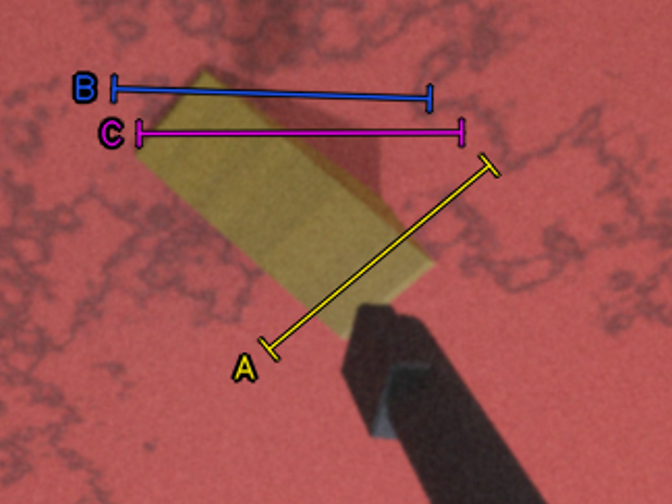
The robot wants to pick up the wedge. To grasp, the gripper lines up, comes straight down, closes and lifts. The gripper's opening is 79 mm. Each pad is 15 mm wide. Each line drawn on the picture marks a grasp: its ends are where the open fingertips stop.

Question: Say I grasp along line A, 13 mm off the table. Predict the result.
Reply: It's held firmly, and lifts cleanly.
